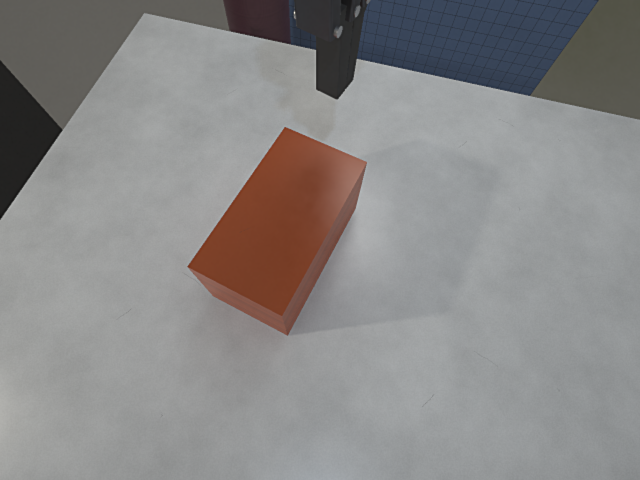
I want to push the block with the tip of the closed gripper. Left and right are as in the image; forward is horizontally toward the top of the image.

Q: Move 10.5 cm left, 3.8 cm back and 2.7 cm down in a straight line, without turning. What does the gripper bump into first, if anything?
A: Nothing
